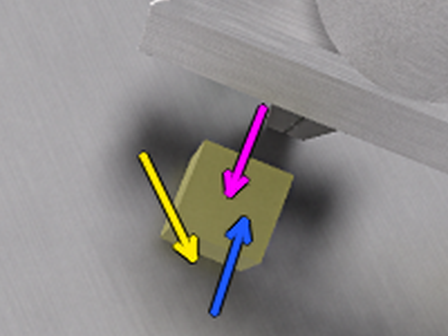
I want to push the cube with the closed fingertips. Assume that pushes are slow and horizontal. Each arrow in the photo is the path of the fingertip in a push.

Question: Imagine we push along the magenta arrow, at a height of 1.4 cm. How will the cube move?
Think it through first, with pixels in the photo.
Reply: The push goes from (263, 108) to (229, 193).
In the photo, it goes mostly down.
The center of mass is at (223, 207).
The push's line passes through the center of mass.
Pushing down, through the center of mass, slides it with almost no turn.
Answer: It slides along with almost no turn.
